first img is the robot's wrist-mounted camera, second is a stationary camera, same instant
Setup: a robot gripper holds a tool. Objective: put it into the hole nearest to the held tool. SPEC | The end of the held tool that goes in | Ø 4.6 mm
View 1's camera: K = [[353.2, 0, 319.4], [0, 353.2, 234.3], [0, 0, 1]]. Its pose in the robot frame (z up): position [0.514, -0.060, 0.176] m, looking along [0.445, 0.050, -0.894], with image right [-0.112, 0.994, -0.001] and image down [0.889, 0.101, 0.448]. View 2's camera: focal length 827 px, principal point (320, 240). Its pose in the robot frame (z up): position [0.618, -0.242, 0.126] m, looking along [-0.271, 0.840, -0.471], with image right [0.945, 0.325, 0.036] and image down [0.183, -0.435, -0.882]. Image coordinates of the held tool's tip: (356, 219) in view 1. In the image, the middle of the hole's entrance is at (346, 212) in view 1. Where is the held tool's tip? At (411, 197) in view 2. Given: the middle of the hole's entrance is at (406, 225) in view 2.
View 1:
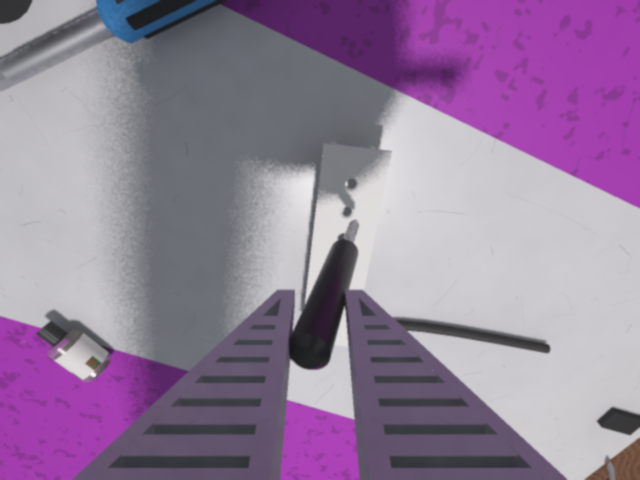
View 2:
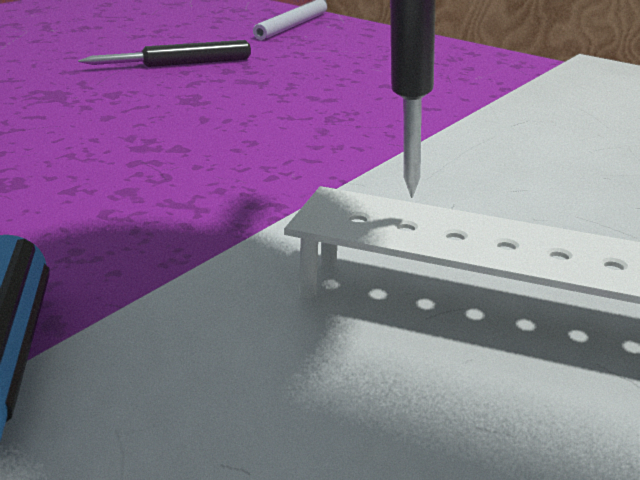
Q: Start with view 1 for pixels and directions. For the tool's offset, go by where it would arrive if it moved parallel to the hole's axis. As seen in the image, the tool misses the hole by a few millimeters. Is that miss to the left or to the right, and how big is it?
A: To the right, 3.5 mm
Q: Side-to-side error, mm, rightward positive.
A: 3.5 mm
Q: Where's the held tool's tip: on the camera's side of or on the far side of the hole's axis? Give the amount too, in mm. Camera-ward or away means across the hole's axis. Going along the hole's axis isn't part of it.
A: Far side, 1.3 mm
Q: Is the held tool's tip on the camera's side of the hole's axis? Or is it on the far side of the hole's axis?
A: Far side
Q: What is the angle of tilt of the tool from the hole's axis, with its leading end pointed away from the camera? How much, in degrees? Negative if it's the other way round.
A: 6
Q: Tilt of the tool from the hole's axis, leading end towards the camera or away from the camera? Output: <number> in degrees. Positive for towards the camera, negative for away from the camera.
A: -6
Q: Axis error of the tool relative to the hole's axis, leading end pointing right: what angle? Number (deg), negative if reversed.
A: 11
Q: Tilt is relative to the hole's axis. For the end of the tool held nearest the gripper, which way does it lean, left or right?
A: left
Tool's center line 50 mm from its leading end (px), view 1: (336, 272)
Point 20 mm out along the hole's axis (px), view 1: (350, 231)
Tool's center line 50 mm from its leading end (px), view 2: (412, 28)
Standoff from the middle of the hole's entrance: 7.1 mm
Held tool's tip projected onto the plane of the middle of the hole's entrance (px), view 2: (409, 220)
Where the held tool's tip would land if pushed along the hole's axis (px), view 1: (354, 213)
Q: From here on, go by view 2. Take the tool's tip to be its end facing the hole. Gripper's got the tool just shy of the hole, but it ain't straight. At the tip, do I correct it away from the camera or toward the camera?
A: Toward
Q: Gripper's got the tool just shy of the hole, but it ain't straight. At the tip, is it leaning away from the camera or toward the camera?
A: Away
